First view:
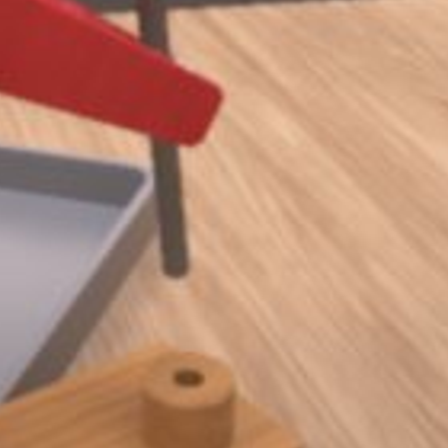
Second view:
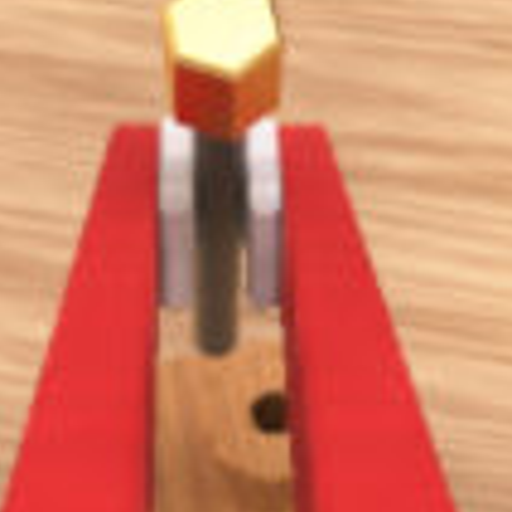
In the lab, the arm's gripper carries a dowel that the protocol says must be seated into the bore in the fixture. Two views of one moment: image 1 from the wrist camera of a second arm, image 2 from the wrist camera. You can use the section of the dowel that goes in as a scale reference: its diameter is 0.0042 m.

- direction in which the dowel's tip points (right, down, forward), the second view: [-0.02, 0.50, 0.86]

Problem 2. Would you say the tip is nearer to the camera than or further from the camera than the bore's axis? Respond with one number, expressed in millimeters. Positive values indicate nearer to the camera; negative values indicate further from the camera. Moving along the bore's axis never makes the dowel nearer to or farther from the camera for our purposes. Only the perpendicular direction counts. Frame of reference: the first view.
-6

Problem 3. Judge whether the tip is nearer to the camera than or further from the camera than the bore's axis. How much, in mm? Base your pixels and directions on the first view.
further, 6 mm
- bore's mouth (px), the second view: [273, 412]
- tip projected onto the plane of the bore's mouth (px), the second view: [214, 406]
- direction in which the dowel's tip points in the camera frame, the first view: [0.10, 0.91, 0.41]

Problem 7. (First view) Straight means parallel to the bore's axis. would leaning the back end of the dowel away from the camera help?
yes
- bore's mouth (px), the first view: [188, 377]
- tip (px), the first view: [176, 274]
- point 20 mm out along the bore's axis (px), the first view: [193, 260]
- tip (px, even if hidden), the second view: [215, 339]

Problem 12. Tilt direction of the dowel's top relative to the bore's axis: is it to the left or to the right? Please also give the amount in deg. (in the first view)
left, 6°
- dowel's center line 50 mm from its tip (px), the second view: [221, 72]
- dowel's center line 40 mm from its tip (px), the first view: [153, 26]
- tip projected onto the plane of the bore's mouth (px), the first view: [174, 355]
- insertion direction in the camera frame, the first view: [-0.01, 0.93, 0.36]

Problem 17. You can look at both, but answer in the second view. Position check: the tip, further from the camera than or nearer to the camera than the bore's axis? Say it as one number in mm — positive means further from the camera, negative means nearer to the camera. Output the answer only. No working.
0
